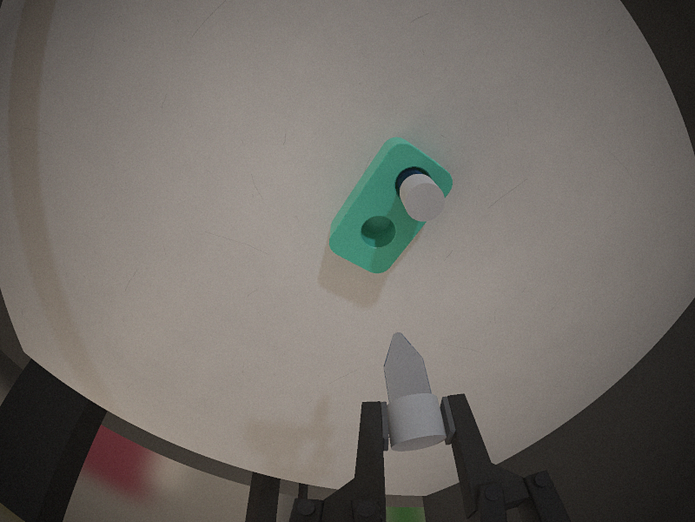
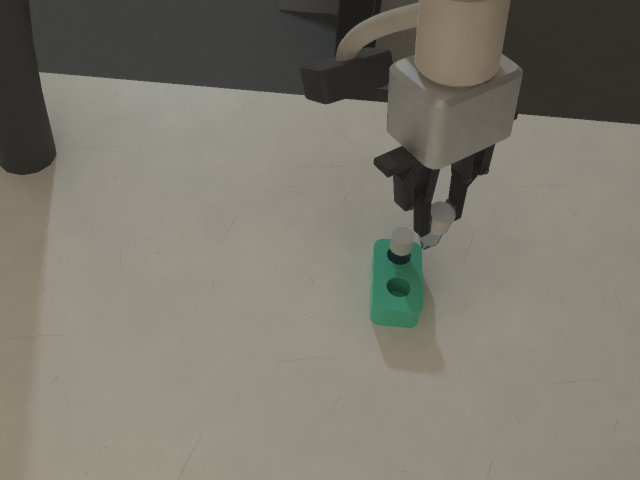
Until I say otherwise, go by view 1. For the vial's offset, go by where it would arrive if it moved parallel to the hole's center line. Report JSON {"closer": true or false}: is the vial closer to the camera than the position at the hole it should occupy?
{"closer": false}
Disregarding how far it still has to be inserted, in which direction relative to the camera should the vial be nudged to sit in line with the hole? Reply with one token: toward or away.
toward
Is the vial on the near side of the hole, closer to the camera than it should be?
No
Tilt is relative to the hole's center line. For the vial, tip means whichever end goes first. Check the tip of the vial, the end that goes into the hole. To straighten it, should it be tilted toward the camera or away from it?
Away from it
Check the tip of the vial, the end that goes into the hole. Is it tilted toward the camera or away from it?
Toward the camera
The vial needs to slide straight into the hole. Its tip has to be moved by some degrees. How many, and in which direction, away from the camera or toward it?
9 degrees, away from the camera.
